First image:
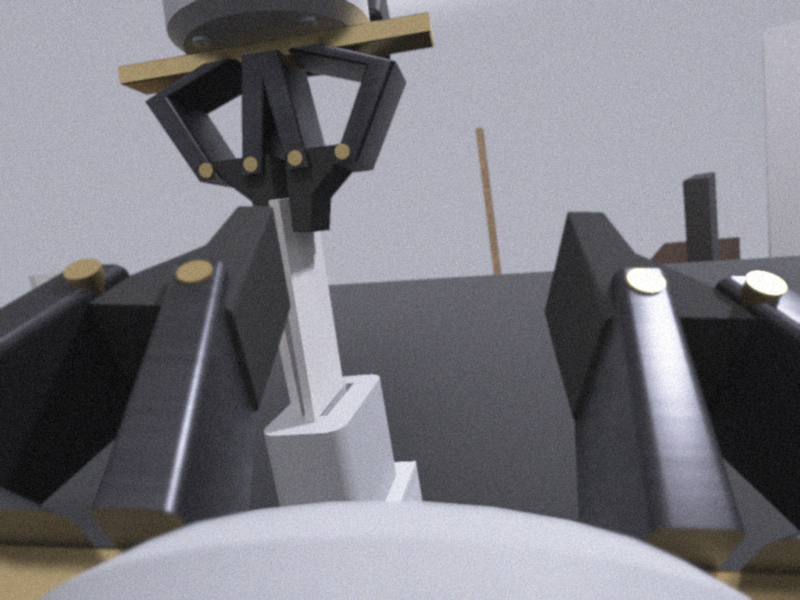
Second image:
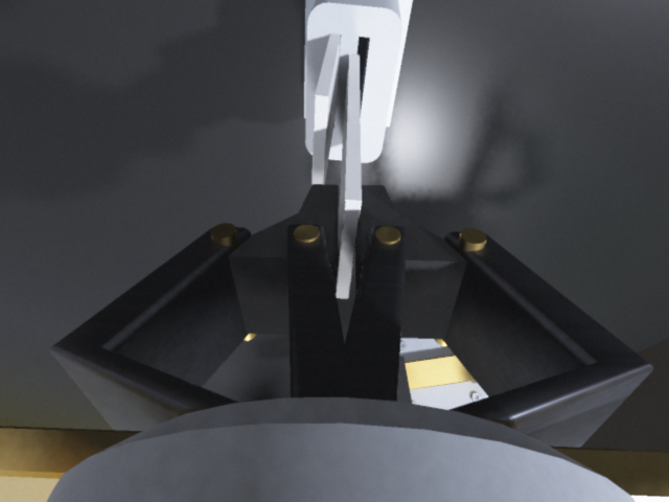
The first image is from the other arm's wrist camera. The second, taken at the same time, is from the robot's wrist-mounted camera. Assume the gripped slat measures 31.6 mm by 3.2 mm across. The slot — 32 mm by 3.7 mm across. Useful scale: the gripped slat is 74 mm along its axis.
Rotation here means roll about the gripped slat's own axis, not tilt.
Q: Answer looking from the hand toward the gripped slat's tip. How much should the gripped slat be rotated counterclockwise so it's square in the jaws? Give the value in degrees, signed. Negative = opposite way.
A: 3.7
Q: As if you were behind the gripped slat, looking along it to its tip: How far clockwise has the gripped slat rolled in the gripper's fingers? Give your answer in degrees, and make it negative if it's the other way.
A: 3.7
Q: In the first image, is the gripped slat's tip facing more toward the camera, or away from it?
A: Away
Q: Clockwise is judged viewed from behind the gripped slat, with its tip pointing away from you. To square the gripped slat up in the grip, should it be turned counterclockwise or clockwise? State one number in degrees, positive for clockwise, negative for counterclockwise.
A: -3.7
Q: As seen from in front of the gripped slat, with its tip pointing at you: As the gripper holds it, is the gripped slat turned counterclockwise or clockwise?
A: Counterclockwise
